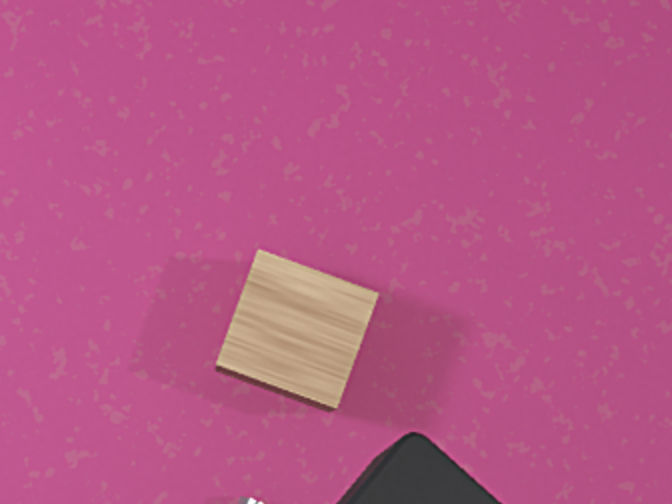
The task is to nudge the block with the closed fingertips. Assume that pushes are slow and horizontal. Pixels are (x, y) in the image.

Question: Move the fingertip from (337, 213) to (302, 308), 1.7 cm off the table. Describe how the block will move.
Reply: It slides along with almost no turn.
